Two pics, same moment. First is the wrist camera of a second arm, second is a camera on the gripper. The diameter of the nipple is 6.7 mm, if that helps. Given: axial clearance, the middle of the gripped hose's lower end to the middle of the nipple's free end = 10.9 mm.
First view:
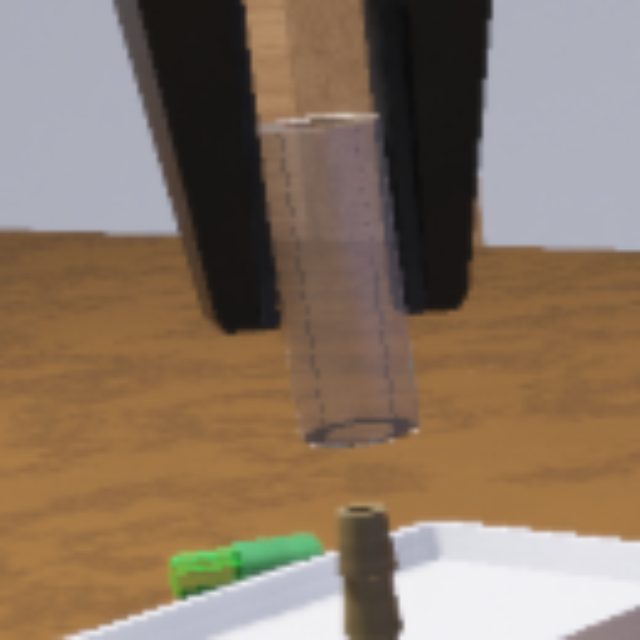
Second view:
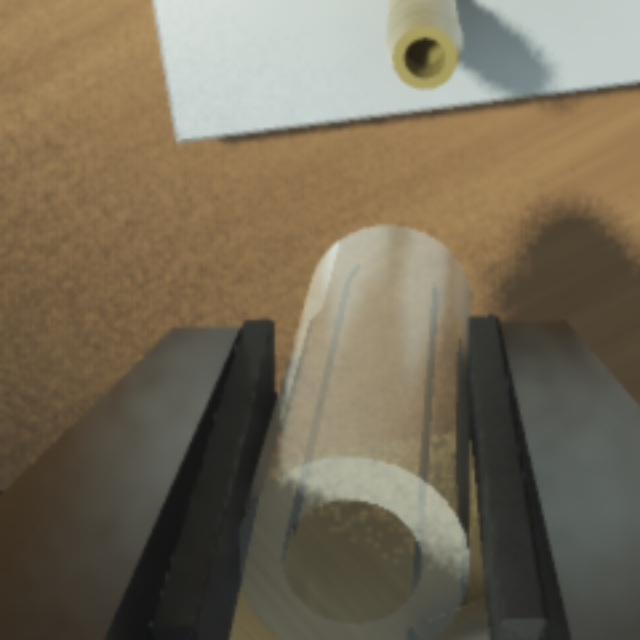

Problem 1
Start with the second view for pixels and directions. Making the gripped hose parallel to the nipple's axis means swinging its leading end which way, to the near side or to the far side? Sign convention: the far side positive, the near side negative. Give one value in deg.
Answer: +3
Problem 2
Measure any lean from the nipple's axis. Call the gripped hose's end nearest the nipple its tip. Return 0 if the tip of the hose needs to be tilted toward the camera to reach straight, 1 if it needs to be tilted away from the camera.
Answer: 1
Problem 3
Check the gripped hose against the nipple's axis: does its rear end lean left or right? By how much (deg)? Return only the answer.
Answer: left, 3 deg
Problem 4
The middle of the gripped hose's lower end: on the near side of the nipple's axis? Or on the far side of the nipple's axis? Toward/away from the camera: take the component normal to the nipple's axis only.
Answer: far side
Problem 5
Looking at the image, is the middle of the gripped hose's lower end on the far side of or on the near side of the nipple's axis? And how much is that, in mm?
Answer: far side, 15.6 mm
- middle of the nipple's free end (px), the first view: [361, 509]
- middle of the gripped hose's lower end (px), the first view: [360, 432]
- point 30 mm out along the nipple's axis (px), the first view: [330, 217]
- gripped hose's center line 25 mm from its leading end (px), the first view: [322, 169]
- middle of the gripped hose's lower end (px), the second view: [390, 299]
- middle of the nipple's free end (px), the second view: [424, 58]
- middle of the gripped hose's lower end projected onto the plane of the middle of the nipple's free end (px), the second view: [392, 244]
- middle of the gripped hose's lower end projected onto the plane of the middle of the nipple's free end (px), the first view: [371, 541]
